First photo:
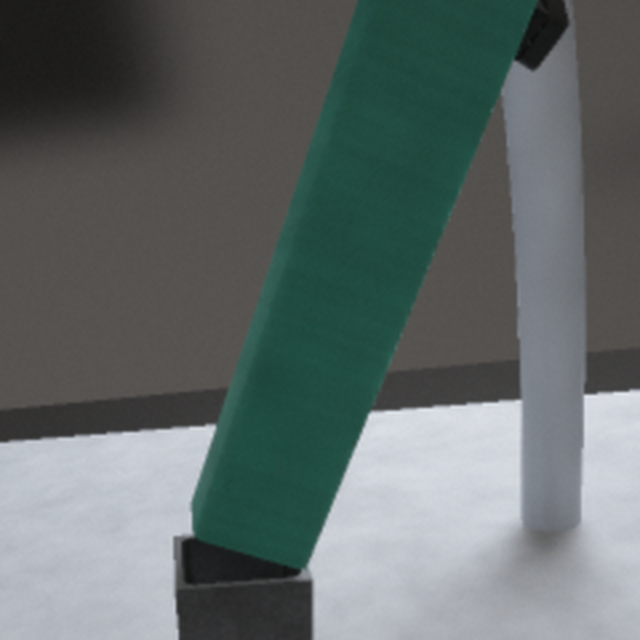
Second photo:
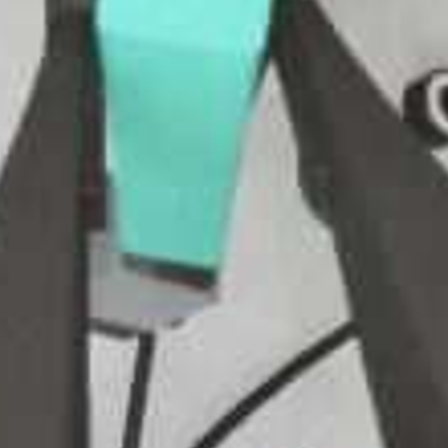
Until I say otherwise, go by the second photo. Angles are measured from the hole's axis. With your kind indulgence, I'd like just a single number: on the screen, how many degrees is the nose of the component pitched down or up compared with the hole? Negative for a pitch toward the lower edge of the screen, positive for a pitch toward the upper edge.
-13°
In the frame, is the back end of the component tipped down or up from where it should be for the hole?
up
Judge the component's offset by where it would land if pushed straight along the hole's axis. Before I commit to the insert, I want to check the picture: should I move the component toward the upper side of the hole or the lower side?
Move it toward the lower side in the picture.
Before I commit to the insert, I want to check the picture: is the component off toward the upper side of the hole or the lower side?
It's off toward the upper side in the picture.
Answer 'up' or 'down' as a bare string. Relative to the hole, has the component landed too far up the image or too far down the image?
up
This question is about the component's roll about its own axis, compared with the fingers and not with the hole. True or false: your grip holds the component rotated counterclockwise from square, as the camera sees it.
False
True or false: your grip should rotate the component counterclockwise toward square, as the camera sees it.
True
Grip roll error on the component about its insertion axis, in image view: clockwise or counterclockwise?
clockwise
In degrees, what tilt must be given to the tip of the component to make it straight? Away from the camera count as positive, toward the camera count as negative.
-18°
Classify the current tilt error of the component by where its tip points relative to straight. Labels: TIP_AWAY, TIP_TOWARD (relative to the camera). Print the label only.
TIP_AWAY
